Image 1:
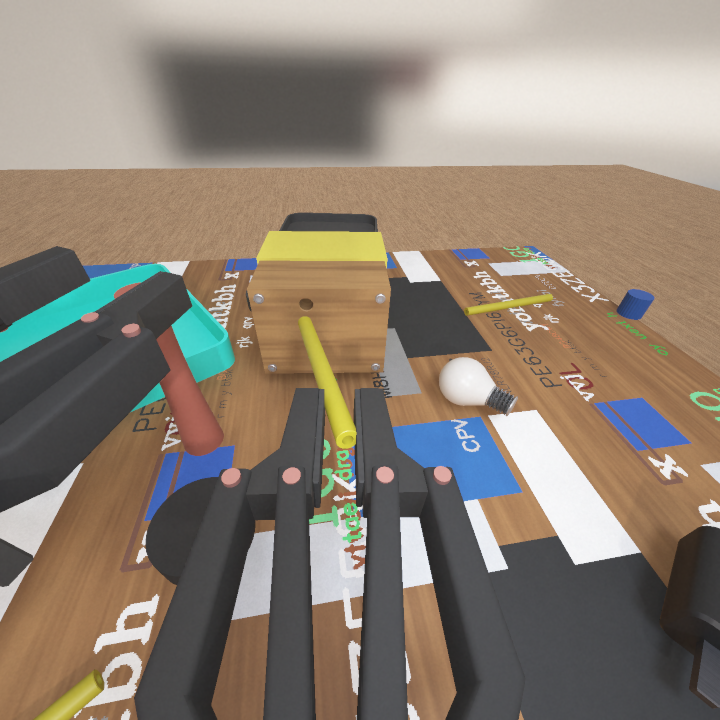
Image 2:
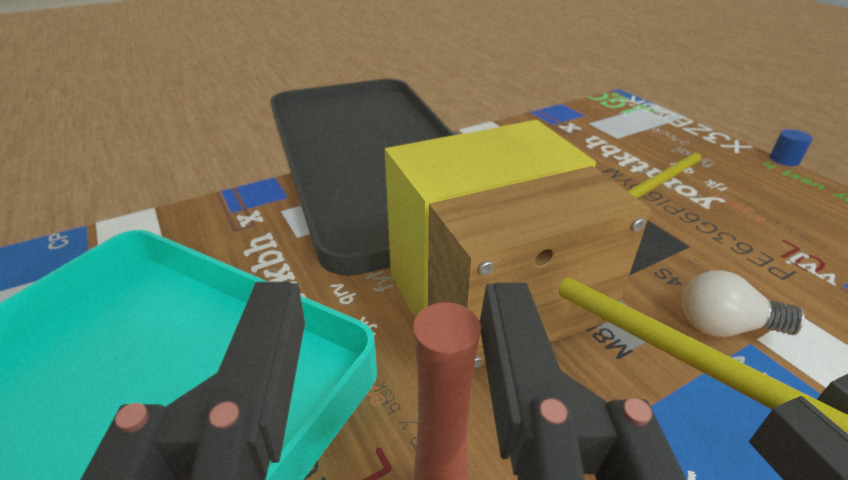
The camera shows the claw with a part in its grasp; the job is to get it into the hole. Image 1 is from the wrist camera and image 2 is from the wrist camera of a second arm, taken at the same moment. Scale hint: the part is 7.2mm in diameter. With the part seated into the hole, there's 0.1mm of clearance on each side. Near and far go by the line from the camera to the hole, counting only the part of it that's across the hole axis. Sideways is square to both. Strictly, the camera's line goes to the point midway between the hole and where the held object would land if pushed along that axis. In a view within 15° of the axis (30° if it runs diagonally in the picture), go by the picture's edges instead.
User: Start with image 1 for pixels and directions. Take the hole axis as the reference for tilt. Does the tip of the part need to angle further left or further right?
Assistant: Further right
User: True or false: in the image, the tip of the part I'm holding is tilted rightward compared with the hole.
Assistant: False
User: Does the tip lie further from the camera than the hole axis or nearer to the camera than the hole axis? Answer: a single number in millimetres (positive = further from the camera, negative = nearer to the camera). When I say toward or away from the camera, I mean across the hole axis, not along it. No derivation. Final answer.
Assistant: 3
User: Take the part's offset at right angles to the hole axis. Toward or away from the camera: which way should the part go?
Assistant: Toward the camera
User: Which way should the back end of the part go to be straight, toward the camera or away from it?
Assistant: Away from the camera, by 13°.
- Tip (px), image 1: (304, 322)
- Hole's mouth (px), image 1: (306, 304)
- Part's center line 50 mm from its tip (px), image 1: (322, 370)
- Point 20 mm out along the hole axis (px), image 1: (302, 325)
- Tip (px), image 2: (565, 287)
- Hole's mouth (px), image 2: (544, 258)
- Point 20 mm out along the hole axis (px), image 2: (577, 293)
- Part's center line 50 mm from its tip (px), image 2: (710, 361)
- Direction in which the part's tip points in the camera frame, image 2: [-0.59, -0.34, 0.73]
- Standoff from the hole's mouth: 14 mm
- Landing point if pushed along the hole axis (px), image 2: (543, 263)
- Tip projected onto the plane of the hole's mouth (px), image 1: (306, 308)
